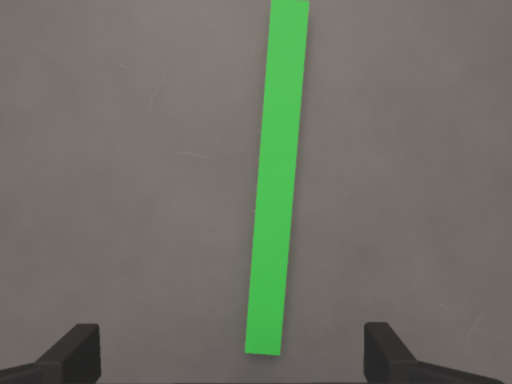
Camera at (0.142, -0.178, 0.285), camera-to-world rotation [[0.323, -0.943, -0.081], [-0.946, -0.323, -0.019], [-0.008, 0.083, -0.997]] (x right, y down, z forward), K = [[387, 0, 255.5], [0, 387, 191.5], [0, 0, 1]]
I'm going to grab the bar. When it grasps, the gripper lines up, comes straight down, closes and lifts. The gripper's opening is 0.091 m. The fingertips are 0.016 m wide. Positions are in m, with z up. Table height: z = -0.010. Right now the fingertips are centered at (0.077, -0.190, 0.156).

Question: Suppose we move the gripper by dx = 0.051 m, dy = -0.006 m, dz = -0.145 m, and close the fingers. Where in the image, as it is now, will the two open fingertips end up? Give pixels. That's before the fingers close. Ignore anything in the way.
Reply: (213, 187) and (341, 186)

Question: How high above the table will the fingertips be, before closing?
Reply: 0.021 m

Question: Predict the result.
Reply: The fingers miss it, and close on air.

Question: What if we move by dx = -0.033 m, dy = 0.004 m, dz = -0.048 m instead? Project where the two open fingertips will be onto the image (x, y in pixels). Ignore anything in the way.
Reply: (114, 360) and (305, 359)
